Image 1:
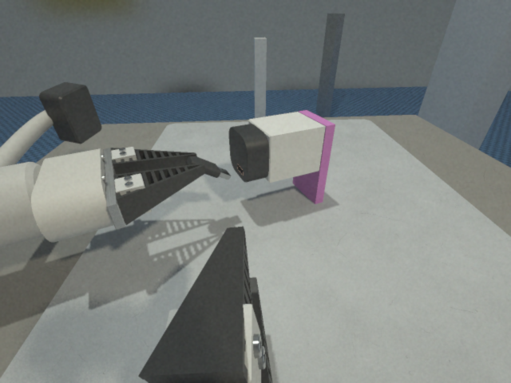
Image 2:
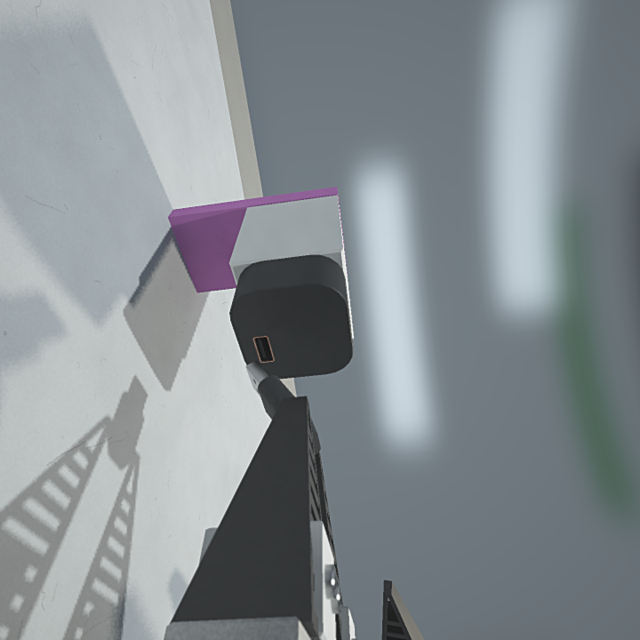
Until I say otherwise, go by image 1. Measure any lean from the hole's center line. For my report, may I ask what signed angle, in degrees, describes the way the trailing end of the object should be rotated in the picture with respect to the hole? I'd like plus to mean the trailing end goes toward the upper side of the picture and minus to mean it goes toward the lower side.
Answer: -28°

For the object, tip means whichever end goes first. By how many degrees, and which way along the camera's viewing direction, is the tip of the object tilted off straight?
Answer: 21° away from the camera

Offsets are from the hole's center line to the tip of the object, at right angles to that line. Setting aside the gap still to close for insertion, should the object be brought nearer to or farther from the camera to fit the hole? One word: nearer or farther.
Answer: nearer

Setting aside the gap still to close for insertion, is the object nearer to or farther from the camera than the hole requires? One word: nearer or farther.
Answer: farther

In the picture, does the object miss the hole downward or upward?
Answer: It misses downward in the picture.

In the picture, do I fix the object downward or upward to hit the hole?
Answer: Fix it upward in the picture.
